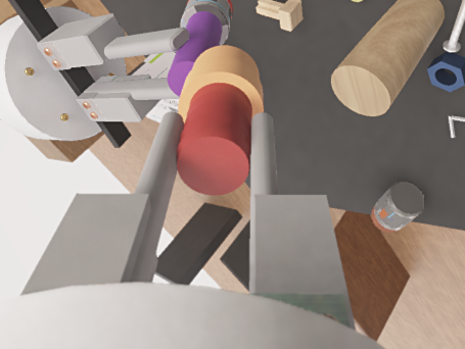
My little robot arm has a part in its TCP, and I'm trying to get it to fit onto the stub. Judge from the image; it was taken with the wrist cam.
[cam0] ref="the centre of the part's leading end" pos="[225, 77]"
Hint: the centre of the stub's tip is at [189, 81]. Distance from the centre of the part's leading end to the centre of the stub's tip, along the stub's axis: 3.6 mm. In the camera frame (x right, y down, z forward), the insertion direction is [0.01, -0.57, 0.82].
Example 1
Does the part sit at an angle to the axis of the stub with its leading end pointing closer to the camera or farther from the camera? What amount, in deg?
farther, 5.6°
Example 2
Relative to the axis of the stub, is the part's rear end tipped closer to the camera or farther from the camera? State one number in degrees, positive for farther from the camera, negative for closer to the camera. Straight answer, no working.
-5.6
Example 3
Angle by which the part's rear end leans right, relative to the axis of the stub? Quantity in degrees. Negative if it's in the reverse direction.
0.0
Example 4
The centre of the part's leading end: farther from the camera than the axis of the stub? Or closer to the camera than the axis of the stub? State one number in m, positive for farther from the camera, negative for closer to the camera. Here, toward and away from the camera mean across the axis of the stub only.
-0.008
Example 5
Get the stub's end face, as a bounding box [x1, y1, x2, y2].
[167, 61, 211, 99]
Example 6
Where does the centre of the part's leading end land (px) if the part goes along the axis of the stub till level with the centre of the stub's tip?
[226, 73]
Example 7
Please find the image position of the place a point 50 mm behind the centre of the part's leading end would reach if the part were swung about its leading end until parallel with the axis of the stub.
[214, 145]
